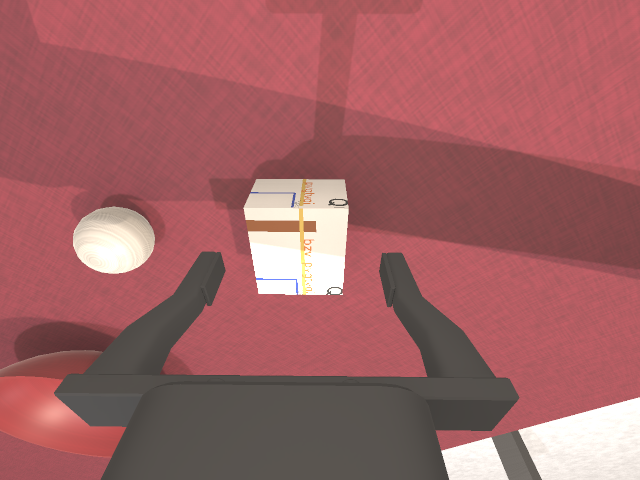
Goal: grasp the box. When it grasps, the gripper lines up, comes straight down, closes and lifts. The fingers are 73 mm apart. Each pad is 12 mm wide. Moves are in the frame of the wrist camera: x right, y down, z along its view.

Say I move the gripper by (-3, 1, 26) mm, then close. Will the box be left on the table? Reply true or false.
true

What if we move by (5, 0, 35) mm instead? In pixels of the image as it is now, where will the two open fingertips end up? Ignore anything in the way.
(251, 256) and (376, 257)

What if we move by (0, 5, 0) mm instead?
(222, 271) and (379, 271)

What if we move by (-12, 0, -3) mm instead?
(195, 261) and (355, 262)

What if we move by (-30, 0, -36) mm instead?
(99, 269) and (314, 270)
